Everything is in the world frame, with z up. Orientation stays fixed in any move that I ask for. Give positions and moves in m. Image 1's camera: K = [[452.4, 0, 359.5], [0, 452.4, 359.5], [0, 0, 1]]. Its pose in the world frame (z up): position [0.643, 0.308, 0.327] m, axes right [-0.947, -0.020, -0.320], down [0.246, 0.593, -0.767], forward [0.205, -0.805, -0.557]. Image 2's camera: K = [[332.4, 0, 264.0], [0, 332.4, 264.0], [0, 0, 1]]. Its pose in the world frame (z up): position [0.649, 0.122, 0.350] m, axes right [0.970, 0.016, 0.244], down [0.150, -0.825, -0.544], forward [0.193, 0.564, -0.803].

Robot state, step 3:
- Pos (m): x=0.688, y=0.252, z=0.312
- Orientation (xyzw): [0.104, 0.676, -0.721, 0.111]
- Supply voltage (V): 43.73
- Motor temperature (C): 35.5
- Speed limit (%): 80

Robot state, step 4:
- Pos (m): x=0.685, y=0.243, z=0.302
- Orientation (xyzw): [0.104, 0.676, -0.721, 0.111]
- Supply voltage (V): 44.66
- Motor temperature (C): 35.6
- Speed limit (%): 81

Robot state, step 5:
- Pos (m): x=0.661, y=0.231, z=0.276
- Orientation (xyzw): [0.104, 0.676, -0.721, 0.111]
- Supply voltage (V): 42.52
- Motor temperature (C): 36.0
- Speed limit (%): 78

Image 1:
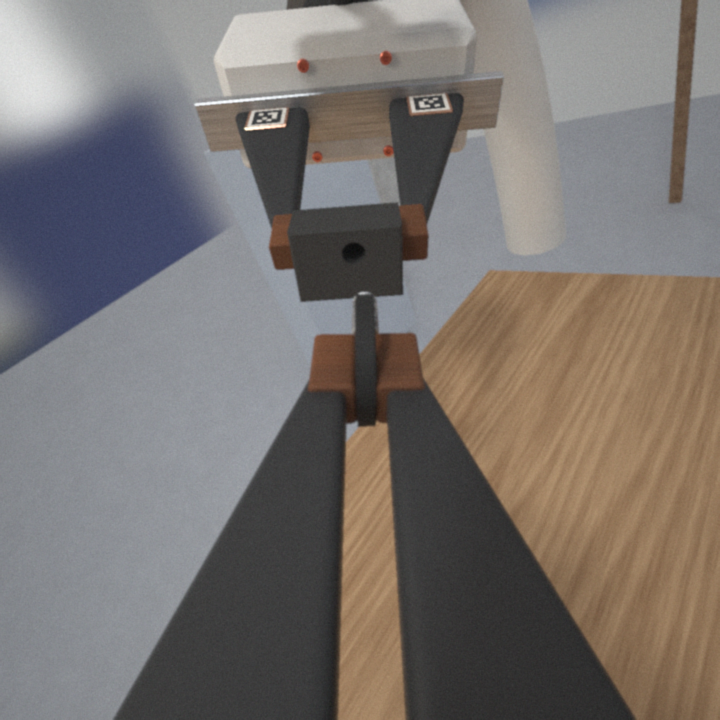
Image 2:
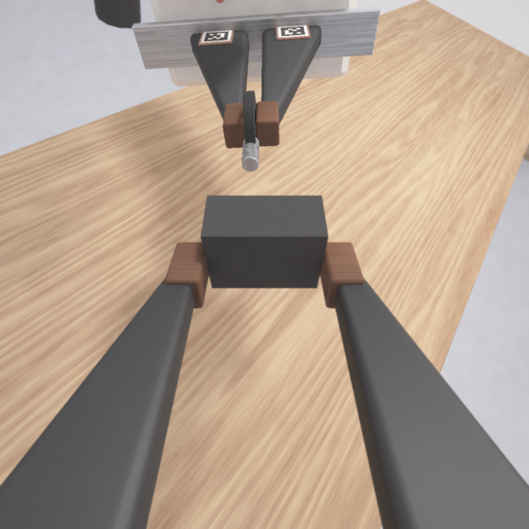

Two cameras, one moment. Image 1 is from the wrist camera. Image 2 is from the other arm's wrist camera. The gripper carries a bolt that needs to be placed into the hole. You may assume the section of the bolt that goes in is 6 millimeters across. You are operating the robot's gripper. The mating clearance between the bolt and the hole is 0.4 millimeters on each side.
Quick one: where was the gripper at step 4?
x=0.685, y=0.243, z=0.302
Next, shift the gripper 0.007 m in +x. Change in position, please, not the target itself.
x=0.007, y=0.000, z=0.000
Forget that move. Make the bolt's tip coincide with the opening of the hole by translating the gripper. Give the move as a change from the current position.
x=0.003, y=-0.024, z=0.003
